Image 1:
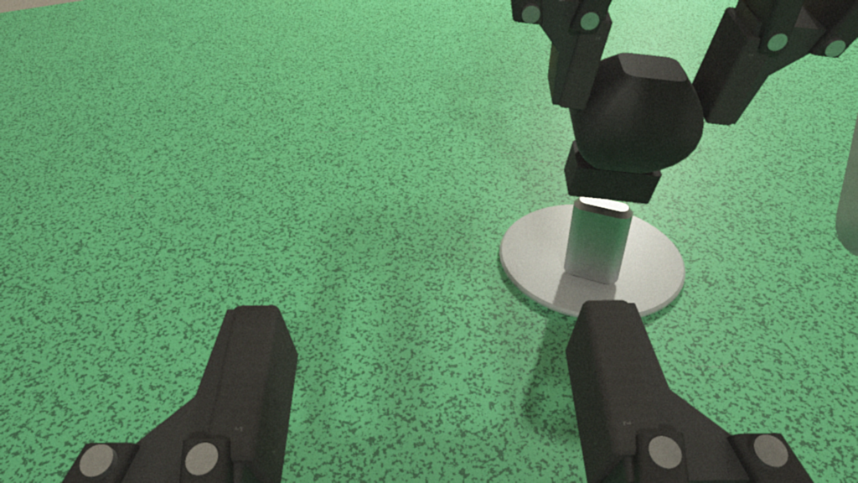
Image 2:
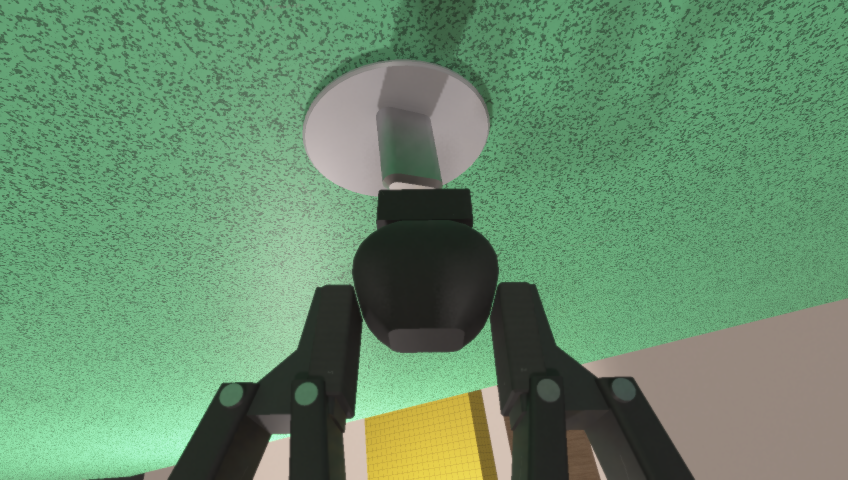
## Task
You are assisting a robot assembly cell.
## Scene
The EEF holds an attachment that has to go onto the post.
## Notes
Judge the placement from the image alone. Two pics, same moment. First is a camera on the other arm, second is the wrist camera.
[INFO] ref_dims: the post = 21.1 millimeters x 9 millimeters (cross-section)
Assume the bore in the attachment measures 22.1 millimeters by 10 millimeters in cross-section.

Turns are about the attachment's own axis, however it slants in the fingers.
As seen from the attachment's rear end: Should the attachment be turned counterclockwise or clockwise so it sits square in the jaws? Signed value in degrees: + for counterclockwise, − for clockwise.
0
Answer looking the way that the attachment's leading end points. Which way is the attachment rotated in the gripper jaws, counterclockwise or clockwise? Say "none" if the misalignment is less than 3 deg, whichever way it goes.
none
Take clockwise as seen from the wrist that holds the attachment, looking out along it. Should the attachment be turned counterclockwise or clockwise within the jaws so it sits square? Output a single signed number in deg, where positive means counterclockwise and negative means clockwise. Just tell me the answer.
0
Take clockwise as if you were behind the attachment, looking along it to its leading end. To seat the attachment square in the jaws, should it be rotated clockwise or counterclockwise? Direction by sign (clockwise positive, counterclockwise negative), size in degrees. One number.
0
